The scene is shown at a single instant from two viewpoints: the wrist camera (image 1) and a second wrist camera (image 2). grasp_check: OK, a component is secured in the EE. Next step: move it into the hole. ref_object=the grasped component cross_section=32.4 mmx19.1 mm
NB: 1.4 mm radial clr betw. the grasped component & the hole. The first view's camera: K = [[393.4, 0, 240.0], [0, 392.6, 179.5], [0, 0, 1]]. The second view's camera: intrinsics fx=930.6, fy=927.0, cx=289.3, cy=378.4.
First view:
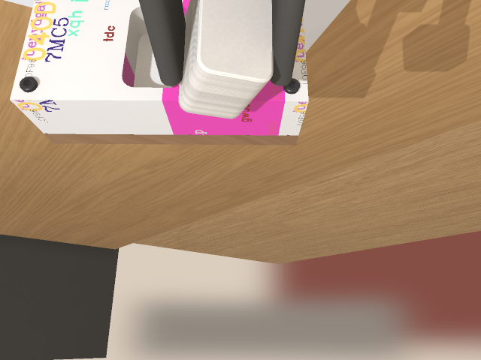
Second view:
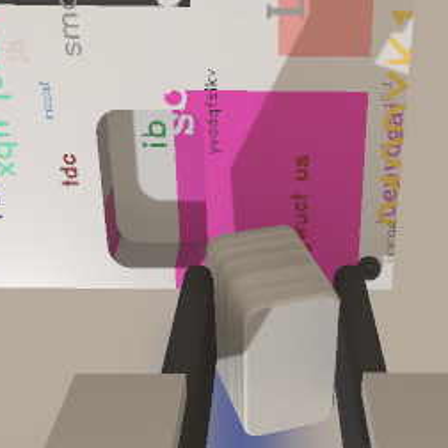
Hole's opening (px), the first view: (157, 44)
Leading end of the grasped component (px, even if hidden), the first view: (211, 67)
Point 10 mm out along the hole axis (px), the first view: (151, 24)
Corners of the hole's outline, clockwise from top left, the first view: (131, 5), (191, 6), (185, 87), (120, 87)
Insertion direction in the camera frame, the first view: [0.00, 0.36, 0.93]
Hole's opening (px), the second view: (154, 192)
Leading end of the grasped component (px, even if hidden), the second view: (250, 294)
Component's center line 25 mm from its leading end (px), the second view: (290, 366)
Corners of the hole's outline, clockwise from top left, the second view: (93, 109), (202, 110), (208, 268), (109, 267)
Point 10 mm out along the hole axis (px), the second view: (148, 210)
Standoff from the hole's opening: 0.012 m
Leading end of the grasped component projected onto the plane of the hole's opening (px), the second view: (251, 270)
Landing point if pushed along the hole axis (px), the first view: (213, 89)
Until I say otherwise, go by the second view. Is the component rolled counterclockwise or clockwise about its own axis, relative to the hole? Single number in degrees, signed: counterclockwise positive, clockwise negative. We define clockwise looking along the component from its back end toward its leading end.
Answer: 0
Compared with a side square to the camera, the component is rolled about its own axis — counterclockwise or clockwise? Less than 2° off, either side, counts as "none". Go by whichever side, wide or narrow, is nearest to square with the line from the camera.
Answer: Clockwise
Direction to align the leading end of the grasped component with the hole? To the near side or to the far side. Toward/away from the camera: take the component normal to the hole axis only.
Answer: Near side
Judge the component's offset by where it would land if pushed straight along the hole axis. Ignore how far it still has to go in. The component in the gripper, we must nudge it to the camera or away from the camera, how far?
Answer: To the camera, 14 mm.
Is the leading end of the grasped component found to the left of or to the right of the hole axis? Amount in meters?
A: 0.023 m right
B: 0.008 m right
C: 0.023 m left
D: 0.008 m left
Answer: A
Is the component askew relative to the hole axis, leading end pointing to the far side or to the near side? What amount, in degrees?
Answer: Near side, 4°
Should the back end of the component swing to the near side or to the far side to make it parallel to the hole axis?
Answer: Near side
